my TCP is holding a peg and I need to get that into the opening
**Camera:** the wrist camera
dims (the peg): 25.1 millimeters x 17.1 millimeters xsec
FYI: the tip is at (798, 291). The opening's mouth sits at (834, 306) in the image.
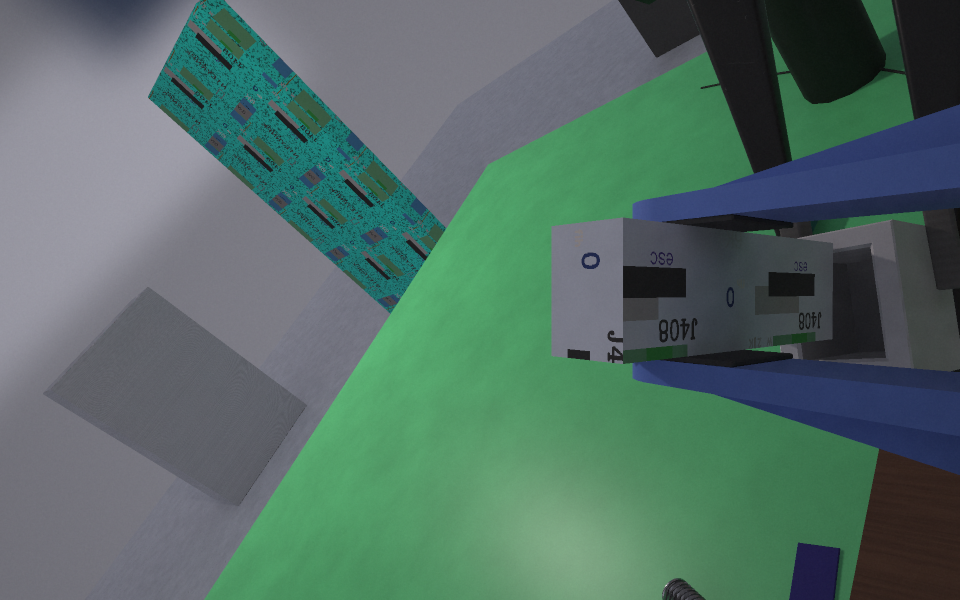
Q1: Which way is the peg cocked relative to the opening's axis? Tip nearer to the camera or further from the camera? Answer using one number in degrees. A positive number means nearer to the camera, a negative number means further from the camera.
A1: -1
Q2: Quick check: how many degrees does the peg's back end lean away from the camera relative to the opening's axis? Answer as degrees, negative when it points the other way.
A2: -1
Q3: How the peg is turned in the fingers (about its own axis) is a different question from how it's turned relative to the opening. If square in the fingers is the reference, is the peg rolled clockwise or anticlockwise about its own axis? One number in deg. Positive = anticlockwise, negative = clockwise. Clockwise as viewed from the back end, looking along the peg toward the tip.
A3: 0
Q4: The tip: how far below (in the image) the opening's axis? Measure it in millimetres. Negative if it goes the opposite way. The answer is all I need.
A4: -4.2
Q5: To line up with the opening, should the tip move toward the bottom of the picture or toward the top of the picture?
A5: down
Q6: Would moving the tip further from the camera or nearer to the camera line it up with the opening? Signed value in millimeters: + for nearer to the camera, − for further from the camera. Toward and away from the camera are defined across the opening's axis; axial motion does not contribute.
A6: 8.3
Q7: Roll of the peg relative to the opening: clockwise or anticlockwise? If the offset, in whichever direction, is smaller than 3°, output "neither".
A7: clockwise
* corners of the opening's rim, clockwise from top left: (788, 260), (869, 246), (884, 358), (801, 361)
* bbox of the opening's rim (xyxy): [788, 246, 884, 361]
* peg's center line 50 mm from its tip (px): (696, 291)
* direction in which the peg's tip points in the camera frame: [0.78, -0.01, 0.63]
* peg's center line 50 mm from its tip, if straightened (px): (692, 291)
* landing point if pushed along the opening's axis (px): (801, 291)
